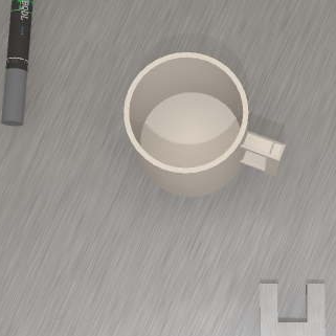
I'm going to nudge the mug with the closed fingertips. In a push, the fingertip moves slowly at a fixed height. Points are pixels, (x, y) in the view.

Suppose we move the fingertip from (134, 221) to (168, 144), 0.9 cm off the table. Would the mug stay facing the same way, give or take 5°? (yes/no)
no
